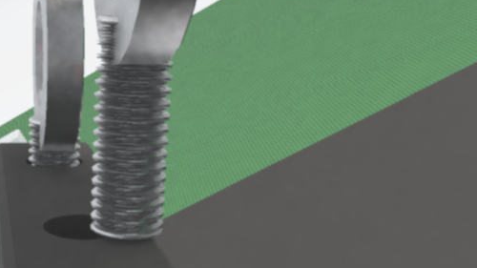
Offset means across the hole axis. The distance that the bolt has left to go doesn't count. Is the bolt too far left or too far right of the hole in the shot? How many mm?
Right, 6 mm
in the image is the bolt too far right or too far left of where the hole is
too far right
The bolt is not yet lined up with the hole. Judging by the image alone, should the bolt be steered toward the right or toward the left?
Toward the left
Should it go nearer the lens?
No
